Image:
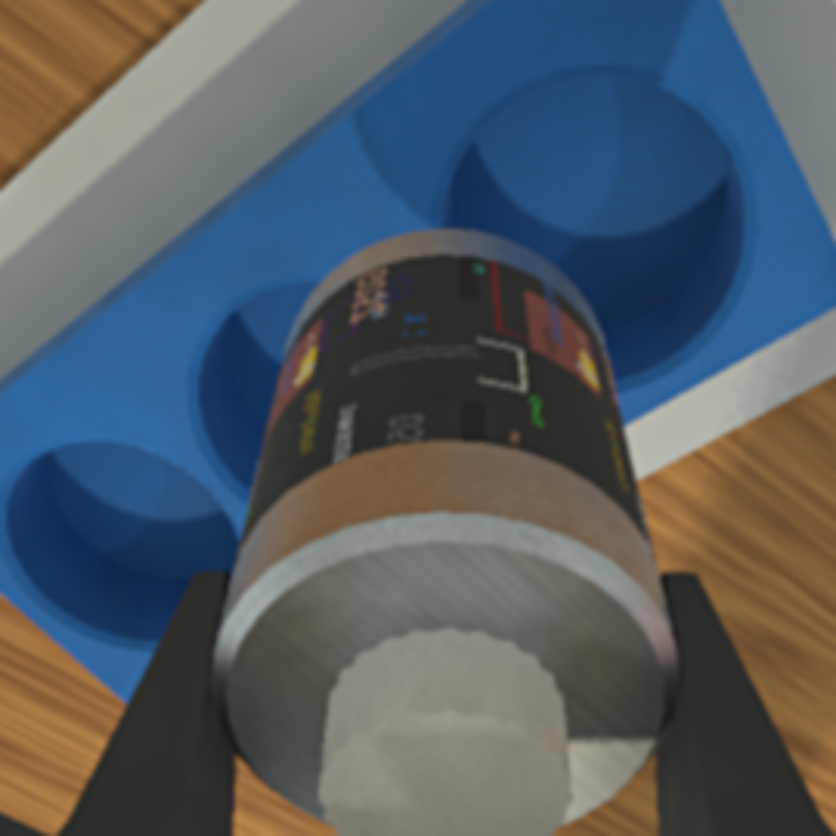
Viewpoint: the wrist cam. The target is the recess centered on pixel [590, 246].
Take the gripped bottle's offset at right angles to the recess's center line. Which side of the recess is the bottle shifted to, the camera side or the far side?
The far side, 9.4 mm.

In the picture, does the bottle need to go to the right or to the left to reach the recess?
It needs to go to the right.

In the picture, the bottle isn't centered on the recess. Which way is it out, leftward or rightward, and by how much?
Leftward, 23.7 mm

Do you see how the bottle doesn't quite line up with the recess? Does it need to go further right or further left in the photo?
It needs to go further right.

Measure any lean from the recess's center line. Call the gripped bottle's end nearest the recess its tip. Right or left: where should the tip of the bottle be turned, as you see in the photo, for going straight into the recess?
right

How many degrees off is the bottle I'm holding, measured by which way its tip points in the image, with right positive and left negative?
-5°

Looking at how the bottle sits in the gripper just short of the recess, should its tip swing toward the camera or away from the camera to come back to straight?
Its tip should swing 3° away from the camera.

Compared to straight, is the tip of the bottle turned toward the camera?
Yes

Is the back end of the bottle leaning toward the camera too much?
No
